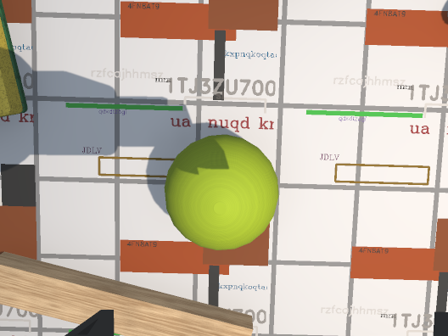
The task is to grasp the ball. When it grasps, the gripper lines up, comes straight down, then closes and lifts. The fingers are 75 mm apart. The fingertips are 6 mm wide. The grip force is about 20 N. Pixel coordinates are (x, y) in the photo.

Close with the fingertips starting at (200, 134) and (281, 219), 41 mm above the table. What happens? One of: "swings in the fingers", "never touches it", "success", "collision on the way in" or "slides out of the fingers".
success
